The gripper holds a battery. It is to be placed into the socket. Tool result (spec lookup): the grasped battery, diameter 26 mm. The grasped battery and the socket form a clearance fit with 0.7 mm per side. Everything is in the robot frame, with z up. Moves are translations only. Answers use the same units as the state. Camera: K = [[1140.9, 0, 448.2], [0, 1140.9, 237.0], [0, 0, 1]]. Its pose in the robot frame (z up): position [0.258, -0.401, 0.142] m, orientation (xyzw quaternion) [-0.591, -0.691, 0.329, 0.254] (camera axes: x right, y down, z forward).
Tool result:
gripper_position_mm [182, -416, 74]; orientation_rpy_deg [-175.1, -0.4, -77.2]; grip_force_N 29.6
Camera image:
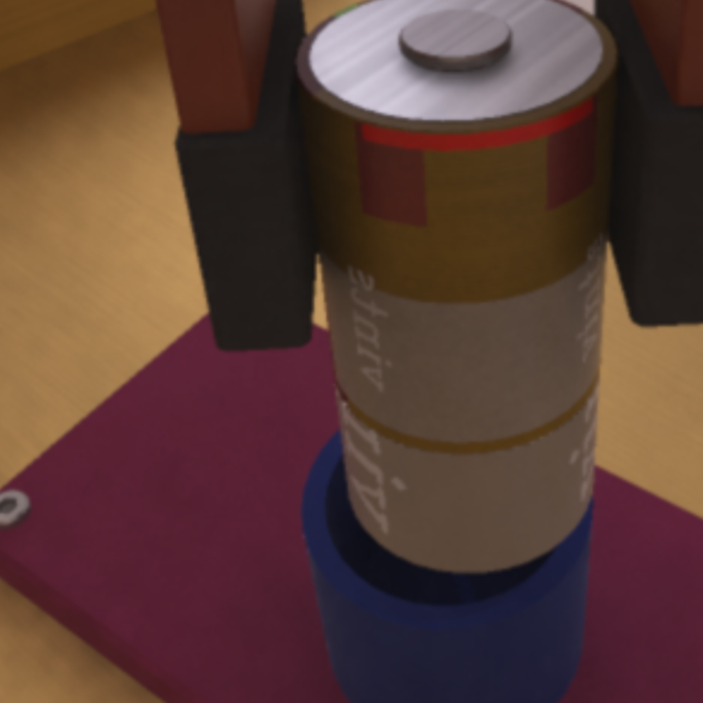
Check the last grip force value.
29.6 N
